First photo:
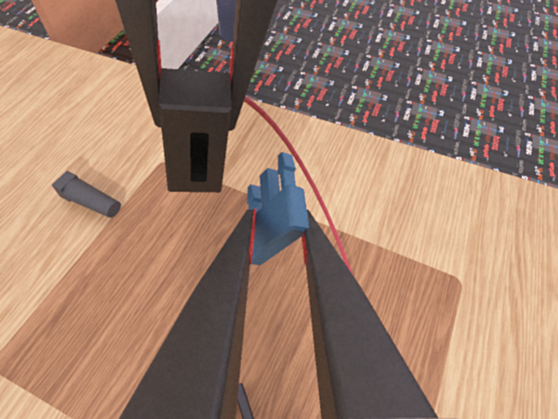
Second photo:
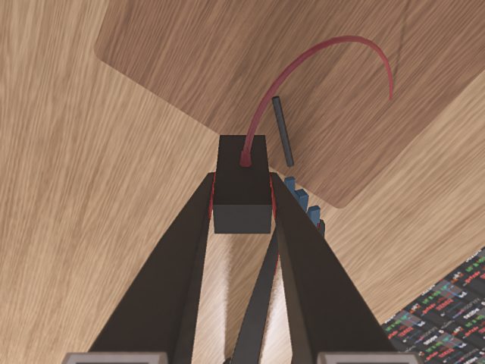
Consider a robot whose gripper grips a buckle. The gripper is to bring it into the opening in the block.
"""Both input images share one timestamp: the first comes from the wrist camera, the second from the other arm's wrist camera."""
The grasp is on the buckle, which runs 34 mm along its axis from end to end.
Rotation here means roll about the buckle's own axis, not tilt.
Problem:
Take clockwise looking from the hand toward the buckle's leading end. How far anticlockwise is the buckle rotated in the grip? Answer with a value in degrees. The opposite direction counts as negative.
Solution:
-31
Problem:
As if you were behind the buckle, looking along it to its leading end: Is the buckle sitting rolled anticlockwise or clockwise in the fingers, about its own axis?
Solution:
clockwise
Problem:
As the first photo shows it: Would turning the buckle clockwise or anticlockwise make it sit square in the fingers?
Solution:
anticlockwise
